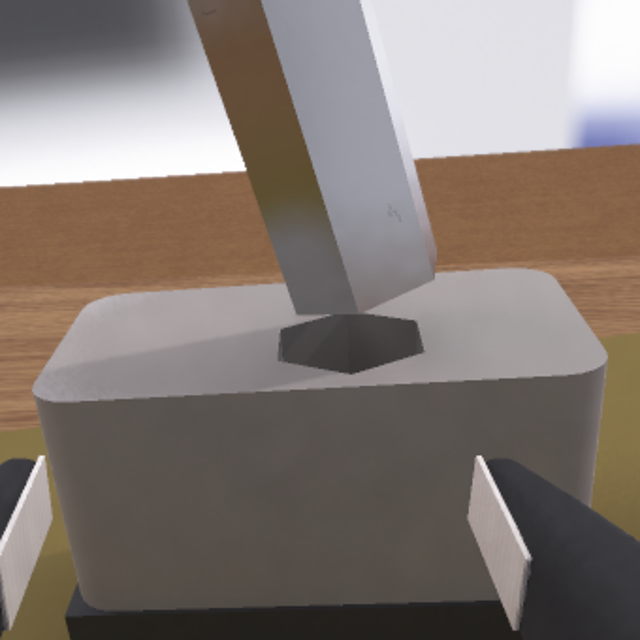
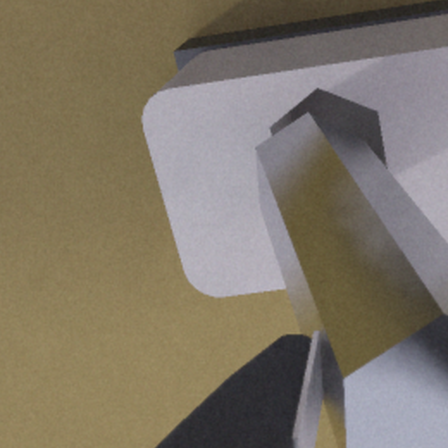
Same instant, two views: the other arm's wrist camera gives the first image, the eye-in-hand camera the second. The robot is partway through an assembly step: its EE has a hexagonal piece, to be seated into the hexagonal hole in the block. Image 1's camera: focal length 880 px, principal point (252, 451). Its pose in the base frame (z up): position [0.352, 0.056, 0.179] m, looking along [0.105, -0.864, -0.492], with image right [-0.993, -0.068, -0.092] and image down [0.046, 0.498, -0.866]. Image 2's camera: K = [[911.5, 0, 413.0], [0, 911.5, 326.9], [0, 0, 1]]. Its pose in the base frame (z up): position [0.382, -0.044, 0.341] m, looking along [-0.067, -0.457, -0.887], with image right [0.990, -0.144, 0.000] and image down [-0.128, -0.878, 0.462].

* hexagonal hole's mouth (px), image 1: (349, 340)
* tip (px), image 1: (367, 283)
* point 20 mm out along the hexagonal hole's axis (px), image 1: (345, 241)
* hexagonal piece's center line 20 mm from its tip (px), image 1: (337, 184)
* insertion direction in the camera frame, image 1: [0.09, 0.87, 0.49]
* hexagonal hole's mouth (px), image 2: (329, 150)
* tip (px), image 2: (311, 174)
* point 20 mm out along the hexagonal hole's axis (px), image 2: (322, 174)
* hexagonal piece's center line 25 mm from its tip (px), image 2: (328, 204)
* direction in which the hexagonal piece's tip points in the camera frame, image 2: [-0.25, -0.42, 0.87]
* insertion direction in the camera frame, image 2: [0.00, -0.46, 0.89]
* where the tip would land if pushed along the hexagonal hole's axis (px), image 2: (315, 161)
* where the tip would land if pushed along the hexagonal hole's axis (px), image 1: (369, 334)
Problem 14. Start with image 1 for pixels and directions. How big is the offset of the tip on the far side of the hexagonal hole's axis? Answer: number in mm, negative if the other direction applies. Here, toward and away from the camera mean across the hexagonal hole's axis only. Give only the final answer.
2.5
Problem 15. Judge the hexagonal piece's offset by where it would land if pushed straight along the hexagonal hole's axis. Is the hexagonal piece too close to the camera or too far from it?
Too far
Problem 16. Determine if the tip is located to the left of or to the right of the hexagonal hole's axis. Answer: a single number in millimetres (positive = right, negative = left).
4.0
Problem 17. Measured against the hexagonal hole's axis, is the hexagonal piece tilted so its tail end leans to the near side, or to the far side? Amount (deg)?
0.3 deg to the far side
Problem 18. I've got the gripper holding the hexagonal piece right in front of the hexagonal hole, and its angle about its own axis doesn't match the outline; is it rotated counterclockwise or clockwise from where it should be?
It's rotated 8.3° clockwise from where it should be.
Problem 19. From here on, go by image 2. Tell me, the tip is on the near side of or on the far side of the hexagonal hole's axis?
far side
